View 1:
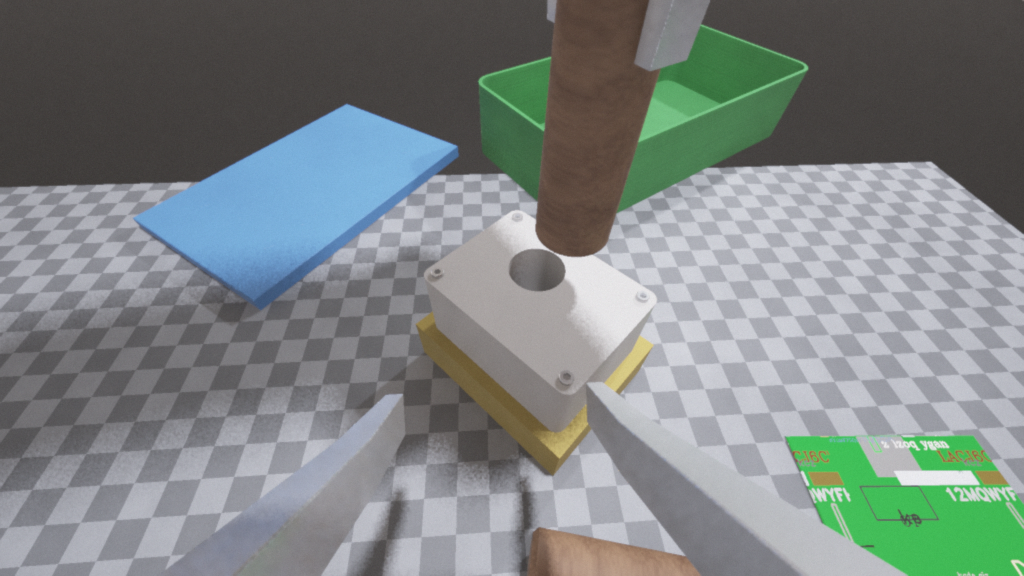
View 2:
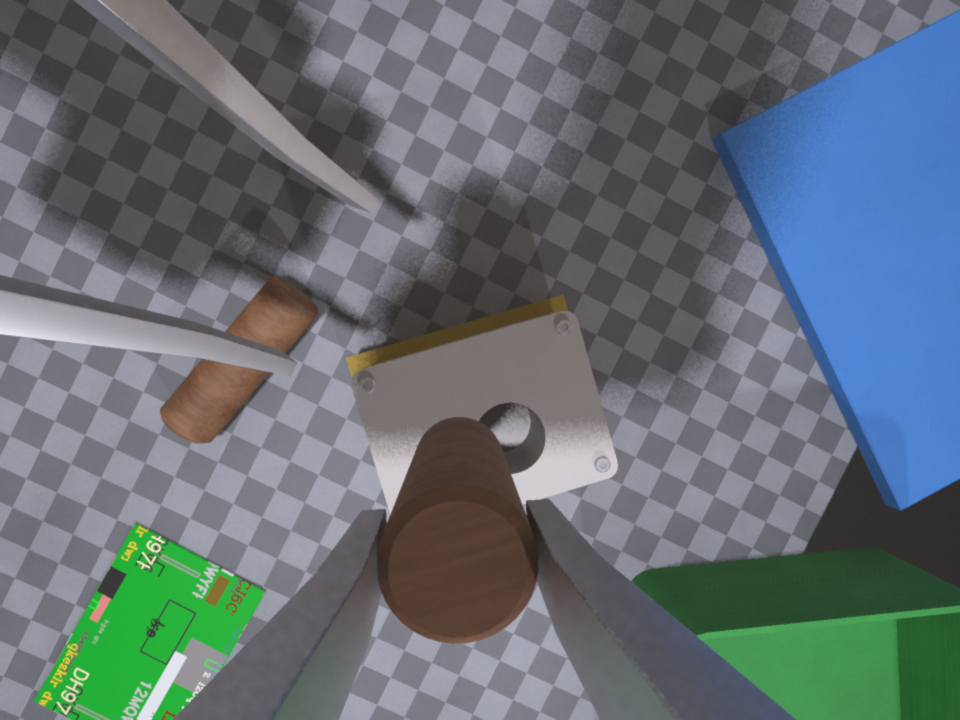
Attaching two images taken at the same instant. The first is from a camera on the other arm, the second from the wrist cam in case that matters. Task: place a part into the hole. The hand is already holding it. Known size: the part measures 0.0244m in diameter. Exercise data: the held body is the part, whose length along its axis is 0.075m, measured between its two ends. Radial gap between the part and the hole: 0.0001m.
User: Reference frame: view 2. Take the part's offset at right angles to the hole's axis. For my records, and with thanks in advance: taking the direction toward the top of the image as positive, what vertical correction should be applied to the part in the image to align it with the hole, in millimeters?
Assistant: -0.7 mm

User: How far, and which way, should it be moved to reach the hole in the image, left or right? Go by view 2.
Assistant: 18.0 mm right
